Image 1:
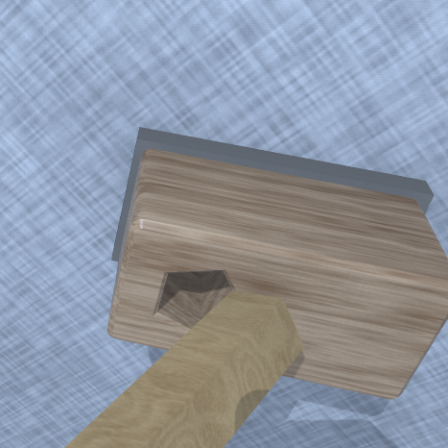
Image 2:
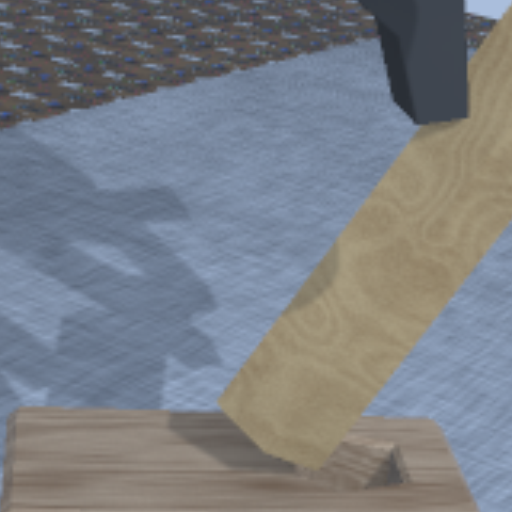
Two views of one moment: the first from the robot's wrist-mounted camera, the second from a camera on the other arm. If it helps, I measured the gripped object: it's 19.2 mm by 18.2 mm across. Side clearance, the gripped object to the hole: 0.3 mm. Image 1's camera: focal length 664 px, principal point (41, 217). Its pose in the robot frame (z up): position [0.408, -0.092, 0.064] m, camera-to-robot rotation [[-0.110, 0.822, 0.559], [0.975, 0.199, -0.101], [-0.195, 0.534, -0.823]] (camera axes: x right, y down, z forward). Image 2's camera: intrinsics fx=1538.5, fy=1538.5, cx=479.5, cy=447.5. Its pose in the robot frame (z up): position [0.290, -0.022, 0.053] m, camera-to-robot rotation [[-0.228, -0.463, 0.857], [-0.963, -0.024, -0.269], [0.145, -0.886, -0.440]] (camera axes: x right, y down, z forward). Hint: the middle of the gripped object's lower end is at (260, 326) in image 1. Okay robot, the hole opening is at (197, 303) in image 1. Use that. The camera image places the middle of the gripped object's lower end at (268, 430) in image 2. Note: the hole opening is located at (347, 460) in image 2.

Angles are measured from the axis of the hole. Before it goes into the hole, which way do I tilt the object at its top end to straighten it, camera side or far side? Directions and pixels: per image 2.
Camera side
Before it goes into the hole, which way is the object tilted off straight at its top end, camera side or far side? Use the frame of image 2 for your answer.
Far side
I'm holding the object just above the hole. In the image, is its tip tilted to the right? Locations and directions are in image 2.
No
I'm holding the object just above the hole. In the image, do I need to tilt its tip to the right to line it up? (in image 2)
Yes
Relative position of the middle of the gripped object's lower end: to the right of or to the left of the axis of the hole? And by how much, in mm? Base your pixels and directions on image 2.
left, 13 mm
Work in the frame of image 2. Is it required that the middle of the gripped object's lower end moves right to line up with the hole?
yes
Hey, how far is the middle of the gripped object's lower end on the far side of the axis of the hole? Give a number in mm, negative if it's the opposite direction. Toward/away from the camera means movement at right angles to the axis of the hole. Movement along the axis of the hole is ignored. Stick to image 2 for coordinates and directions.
-5
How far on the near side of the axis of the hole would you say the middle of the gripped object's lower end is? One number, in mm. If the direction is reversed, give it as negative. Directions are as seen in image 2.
5
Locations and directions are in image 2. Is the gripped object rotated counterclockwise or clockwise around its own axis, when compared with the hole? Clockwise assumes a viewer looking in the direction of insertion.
counterclockwise
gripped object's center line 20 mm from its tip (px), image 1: (217, 373)
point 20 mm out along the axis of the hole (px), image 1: (197, 363)
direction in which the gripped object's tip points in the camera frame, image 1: [0.66, -0.37, 0.65]
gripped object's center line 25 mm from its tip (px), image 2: (362, 306)
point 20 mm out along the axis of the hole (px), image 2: (361, 348)
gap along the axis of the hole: 6 mm
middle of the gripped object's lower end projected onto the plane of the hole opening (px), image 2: (265, 465)
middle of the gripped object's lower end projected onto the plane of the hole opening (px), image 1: (258, 308)
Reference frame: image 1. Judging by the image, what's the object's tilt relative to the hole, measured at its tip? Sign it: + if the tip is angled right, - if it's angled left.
29°
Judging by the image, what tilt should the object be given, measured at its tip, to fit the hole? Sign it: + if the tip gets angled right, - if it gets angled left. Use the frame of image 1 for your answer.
-29°
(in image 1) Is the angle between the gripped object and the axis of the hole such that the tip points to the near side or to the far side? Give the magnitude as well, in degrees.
far side, 9°
